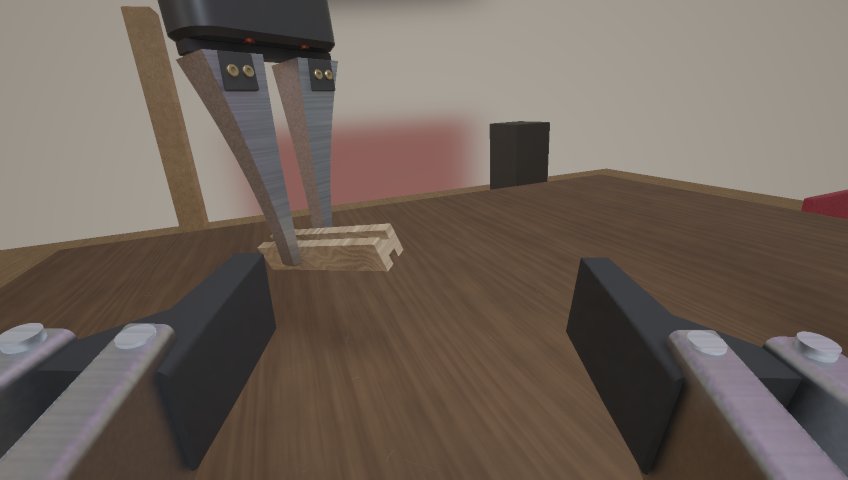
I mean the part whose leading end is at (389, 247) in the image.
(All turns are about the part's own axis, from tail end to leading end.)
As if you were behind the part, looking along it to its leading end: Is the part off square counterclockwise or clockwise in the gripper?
clockwise
